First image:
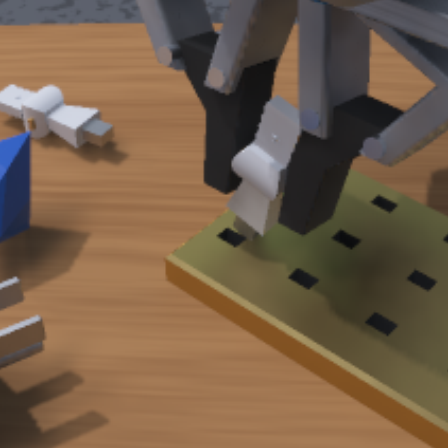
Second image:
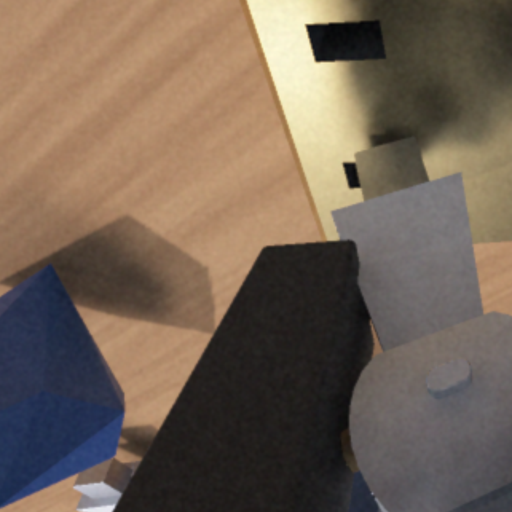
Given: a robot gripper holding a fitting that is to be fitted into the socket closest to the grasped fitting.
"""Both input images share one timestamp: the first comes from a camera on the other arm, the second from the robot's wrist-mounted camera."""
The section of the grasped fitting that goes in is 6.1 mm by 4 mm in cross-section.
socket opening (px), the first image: x=231, y=237
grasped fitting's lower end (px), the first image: x=246, y=229
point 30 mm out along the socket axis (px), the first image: x=231, y=139
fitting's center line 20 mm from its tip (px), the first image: x=264, y=179
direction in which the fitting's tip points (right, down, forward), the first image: [-0.13, 0.58, 0.81]
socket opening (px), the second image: x=375, y=173
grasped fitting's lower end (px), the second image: x=387, y=156
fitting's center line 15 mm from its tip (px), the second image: x=423, y=291
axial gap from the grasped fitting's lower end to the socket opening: 1.0 mm
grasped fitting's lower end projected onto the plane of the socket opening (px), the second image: x=388, y=149
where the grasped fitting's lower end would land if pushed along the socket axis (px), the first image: x=246, y=232
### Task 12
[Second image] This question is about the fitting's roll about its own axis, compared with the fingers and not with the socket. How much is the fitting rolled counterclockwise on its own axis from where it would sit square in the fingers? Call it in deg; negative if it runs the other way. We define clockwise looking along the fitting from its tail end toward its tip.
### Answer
0
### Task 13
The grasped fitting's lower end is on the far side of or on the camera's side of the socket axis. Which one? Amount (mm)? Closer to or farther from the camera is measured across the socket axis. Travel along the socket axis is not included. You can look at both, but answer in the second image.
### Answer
4.0 mm to the camera's side
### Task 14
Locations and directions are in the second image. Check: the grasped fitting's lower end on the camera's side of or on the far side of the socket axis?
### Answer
camera's side
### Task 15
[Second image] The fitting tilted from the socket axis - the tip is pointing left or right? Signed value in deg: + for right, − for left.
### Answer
-16
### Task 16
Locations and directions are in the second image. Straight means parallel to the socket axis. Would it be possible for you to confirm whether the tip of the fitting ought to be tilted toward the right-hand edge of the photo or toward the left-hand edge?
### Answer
It ought to be tilted toward the right-hand edge.
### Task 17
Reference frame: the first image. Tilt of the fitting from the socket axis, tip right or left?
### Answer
left
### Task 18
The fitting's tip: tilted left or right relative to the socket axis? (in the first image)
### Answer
left
